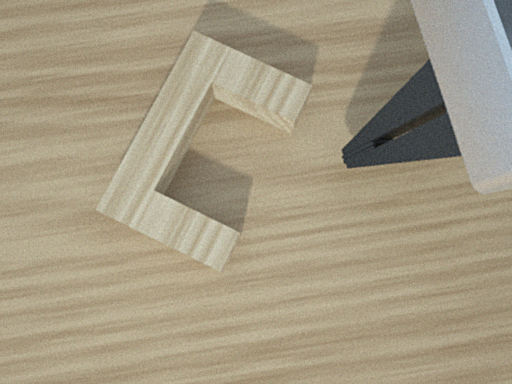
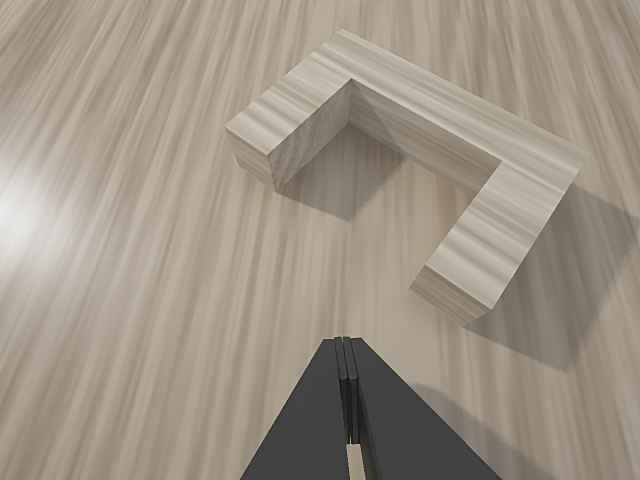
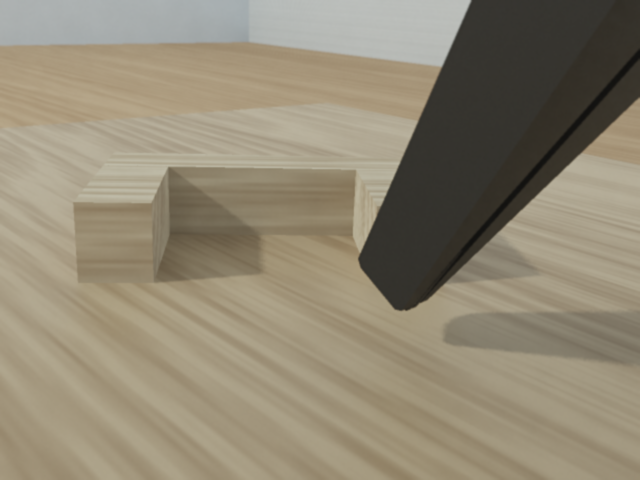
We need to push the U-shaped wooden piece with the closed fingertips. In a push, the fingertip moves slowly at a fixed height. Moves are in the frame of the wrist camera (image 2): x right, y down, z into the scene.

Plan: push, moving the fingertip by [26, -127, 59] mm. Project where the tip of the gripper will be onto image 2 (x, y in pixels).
[393, 31]

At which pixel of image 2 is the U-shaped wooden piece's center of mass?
[406, 148]

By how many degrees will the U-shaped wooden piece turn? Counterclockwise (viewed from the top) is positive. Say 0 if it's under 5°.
-34

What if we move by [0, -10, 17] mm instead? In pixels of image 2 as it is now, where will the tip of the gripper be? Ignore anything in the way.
[339, 314]

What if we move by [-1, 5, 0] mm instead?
[340, 381]

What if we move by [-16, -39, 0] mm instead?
[284, 223]

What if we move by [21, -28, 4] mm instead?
[414, 260]
